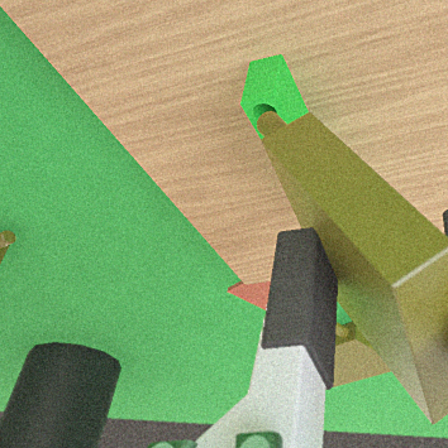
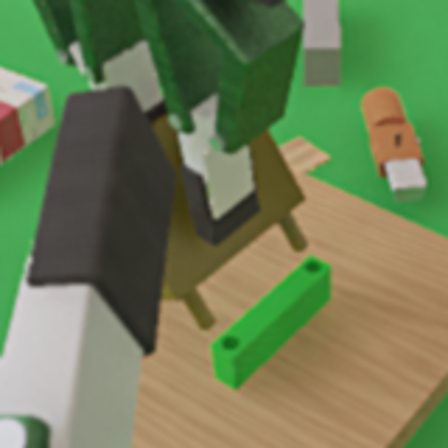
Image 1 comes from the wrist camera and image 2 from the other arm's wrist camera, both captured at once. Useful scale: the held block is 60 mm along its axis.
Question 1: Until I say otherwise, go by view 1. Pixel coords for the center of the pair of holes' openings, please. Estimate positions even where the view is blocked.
x=296, y=171
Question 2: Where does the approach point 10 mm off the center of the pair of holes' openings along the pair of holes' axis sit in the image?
x=293, y=199
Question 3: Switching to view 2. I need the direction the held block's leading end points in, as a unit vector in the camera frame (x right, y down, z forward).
[0.46, 0.87, 0.17]
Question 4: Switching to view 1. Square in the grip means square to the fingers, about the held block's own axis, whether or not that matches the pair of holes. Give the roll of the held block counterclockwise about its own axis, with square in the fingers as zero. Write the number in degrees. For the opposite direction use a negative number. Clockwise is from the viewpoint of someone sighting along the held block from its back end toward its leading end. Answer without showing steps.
1
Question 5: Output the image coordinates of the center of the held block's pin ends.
x=295, y=186
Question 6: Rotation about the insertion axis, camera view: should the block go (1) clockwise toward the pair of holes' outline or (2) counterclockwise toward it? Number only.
2
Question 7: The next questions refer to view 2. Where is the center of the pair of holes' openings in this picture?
x=273, y=303
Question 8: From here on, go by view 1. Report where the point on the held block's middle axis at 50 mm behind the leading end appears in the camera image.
x=409, y=316
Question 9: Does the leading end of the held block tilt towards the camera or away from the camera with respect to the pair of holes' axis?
Away
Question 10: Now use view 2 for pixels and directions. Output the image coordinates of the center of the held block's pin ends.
x=257, y=286
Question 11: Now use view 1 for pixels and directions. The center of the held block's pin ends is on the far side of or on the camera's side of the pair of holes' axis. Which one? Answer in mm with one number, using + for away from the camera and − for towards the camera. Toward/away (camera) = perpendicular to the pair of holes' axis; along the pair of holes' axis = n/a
-5.0
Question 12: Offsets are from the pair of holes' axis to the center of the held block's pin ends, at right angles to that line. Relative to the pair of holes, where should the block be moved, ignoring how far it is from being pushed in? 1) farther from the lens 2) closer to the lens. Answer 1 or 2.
1
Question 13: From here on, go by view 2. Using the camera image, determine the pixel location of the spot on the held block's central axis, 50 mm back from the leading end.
x=178, y=149
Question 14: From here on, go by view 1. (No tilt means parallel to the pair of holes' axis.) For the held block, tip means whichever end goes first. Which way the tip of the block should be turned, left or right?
It should be turned to the right.
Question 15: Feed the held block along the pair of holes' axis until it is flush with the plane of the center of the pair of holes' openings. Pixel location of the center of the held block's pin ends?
x=298, y=159
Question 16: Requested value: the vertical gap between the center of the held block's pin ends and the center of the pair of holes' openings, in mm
10.1 mm
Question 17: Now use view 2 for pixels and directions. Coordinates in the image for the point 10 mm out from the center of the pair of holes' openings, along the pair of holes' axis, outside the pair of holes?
x=272, y=281
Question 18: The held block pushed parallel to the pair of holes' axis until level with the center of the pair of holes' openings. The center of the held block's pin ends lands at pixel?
x=259, y=308
